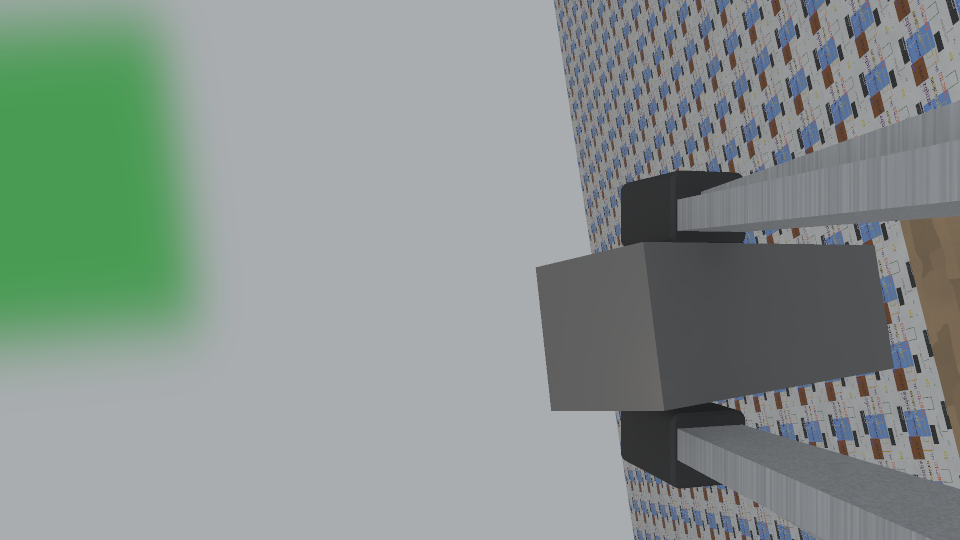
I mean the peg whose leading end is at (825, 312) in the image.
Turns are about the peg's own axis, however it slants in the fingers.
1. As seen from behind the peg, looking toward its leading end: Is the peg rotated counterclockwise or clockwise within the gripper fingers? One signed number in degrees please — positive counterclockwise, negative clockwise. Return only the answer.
9
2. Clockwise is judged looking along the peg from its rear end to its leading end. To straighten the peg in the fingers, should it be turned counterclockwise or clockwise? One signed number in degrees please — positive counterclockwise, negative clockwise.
-9
